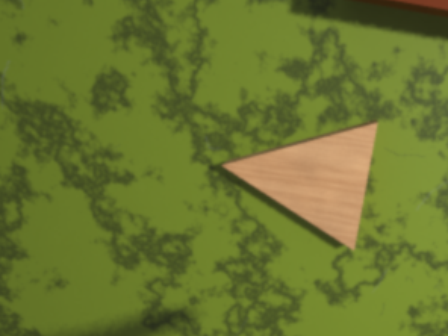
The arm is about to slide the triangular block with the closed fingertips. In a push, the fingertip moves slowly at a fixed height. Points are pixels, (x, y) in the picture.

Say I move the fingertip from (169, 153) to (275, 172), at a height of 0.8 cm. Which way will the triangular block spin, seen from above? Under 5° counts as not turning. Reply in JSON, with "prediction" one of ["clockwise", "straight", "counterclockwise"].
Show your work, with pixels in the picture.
In the picture, it goes mostly right.
The center of mass is at (319, 179).
The push's line passes through the center of mass.
Pushing right, through the center of mass, slides it with almost no turn.
Answer: {"prediction": "straight"}
